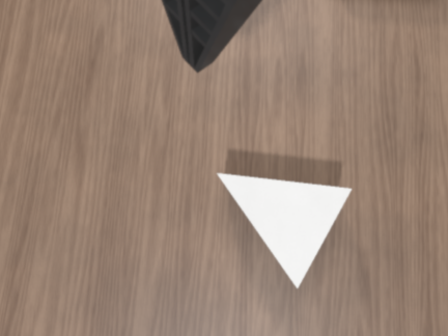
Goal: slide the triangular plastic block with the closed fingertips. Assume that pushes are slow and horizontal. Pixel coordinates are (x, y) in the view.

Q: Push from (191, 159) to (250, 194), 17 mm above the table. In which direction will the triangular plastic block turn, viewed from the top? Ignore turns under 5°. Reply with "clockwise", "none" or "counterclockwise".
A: none
